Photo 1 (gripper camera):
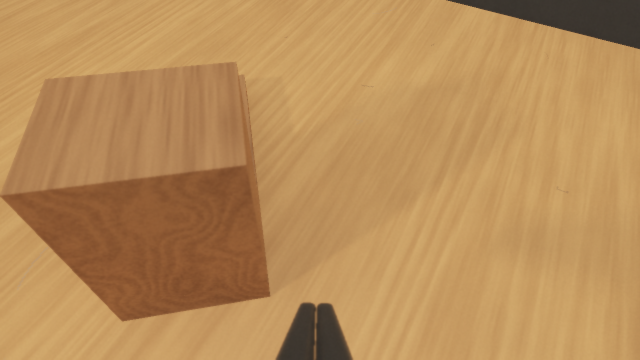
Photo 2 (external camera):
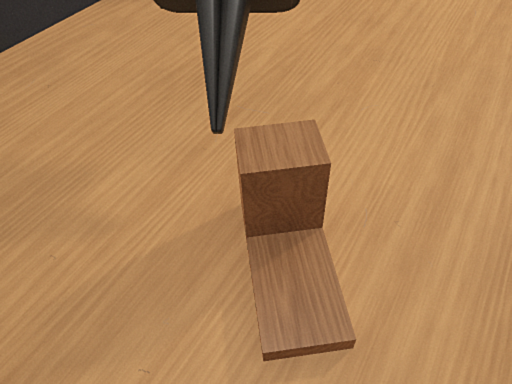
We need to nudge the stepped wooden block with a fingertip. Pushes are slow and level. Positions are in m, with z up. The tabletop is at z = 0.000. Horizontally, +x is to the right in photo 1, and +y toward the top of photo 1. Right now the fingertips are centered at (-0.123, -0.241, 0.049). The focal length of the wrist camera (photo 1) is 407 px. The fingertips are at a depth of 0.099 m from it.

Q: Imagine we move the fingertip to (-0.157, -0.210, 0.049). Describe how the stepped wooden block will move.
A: It slides along with almost no turn.
